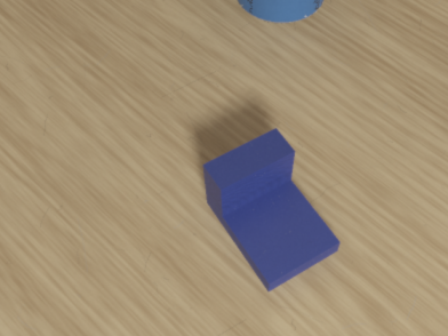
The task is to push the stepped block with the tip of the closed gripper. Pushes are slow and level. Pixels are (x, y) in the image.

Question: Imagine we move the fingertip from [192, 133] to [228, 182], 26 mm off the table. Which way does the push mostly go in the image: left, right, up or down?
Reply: down

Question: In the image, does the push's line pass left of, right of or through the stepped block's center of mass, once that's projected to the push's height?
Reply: Left of it

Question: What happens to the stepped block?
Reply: It slides, and turns counterclockwise by about 15° (seen from above).
